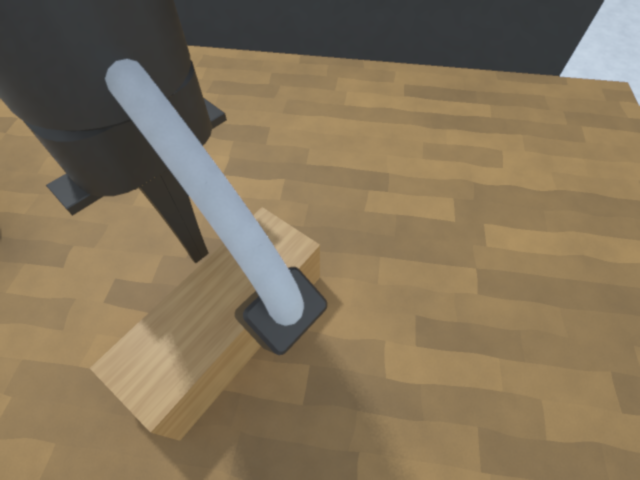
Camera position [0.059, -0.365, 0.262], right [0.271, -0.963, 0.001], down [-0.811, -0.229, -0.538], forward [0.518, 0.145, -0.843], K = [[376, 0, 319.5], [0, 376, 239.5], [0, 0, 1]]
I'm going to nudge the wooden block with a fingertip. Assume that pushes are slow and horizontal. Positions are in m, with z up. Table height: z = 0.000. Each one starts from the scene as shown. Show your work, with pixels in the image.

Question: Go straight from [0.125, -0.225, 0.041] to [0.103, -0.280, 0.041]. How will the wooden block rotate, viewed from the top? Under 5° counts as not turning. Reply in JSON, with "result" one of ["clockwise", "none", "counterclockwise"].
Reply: Center of mass: [224, 315]
Path: [137, 292] to [201, 348]
Looking along the push, its line passes 0.025 m right of the center of mass.
Pushing on the right turns it counterclockwise.
Answer: {"result": "counterclockwise"}

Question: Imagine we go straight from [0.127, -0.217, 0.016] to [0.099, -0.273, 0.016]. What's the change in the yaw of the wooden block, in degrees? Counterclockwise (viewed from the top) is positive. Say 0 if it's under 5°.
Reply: Center of mass: [224, 315]
Path: [143, 301] to [199, 363]
Looking along the push, its line passes 0.031 m right of the center of mass.
Pushing on the right turns it counterclockwise.
Answer: 26

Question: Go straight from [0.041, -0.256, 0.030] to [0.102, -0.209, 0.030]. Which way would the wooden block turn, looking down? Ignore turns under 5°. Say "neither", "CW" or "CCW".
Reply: Center of mass: [224, 315]
Path: [116, 452] to [104, 325]
Looking along the push, its line passes 0.072 m left of the center of mass.
Pushing on the left turns it clockwise.
Answer: CW

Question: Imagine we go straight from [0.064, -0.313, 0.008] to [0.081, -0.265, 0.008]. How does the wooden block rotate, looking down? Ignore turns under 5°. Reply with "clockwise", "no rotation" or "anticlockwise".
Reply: Center of mass: [224, 315]
Path: [239, 441] to [178, 390]
Looking along the push, its line passes 0.051 m left of the center of mass.
Pushing on the left turns it clockwise.
Answer: clockwise
